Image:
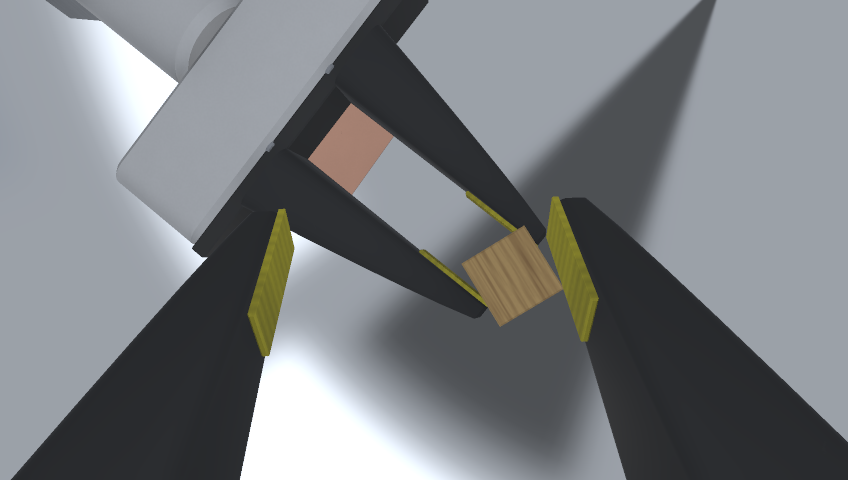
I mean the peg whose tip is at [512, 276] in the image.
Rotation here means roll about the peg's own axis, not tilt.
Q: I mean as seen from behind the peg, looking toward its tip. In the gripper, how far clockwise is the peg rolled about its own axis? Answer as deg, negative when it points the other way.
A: -20.0
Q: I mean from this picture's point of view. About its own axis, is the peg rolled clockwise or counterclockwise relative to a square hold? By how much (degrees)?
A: Clockwise, 20.0°
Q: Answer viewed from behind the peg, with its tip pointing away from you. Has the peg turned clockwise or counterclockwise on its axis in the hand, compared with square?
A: Counterclockwise
